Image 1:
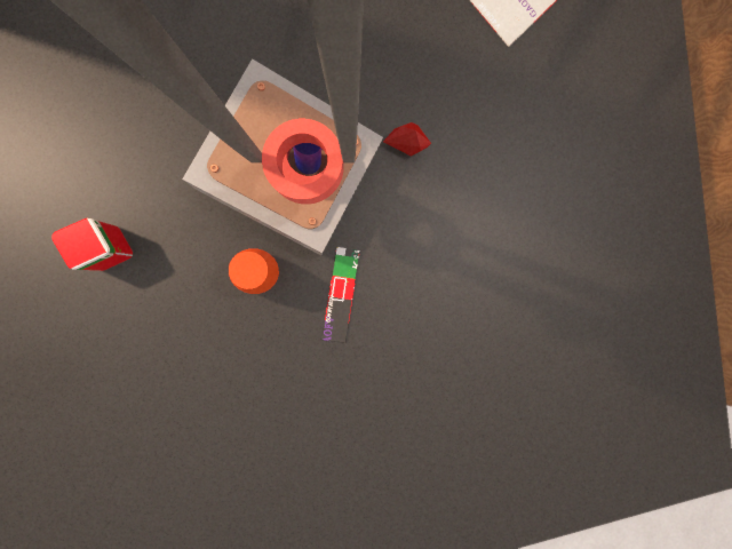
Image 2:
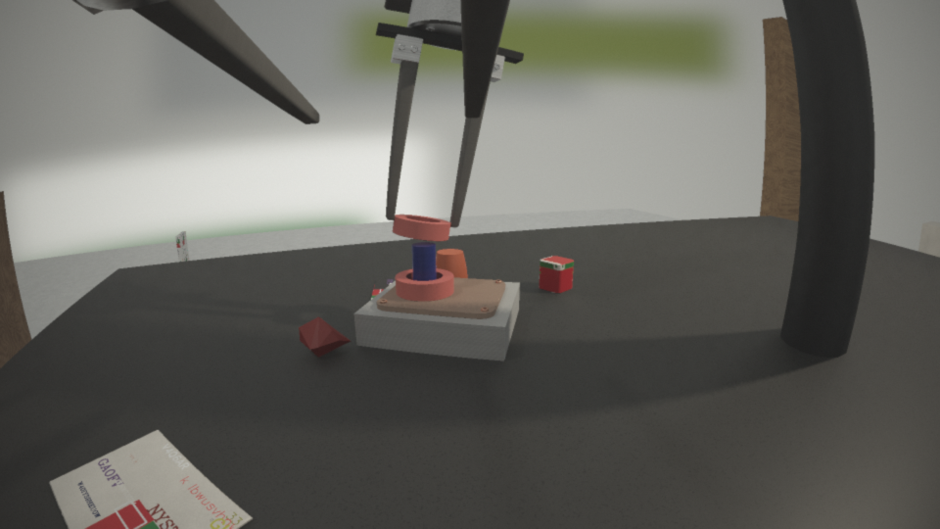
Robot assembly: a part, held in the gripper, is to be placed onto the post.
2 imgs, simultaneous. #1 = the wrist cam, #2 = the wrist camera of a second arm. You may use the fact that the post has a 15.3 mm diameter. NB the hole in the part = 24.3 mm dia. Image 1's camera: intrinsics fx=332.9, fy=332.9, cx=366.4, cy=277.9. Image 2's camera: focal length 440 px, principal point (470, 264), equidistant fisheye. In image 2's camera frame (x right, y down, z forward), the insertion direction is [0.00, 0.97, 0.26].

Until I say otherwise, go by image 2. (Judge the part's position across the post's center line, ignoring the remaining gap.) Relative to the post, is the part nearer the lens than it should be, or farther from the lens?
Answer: Farther
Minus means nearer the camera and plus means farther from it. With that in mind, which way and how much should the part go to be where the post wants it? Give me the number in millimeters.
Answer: -15 mm
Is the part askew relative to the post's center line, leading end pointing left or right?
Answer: left
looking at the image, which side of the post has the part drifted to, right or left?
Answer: left
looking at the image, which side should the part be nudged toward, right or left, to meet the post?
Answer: right
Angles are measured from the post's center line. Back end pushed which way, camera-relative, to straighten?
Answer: Toward the camera.
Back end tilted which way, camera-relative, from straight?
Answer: Away from the camera.
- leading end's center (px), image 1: (306, 166)
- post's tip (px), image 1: (307, 140)
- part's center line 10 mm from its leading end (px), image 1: (302, 159)
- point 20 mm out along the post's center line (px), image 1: (306, 121)
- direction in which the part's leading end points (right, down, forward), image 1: [0.00, 0.00, 1.00]
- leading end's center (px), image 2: (420, 235)
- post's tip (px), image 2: (423, 244)
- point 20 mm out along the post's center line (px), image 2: (423, 213)
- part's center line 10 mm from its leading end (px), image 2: (422, 220)
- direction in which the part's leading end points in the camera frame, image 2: [-0.15, 0.97, 0.20]
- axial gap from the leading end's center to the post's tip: 3 mm
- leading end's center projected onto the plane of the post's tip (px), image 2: (420, 239)
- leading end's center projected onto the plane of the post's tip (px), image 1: (306, 168)
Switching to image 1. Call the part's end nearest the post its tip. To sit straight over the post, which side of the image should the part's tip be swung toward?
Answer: Left
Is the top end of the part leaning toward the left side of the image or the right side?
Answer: Left side
